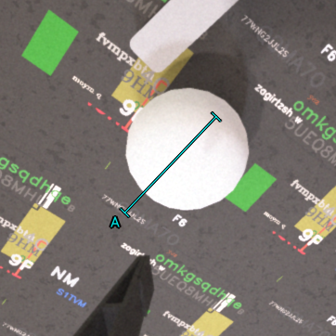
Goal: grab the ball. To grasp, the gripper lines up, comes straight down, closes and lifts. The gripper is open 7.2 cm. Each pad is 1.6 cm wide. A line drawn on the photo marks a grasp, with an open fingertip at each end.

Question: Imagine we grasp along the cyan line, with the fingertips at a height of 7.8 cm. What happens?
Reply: The fingers miss it, and close on air.
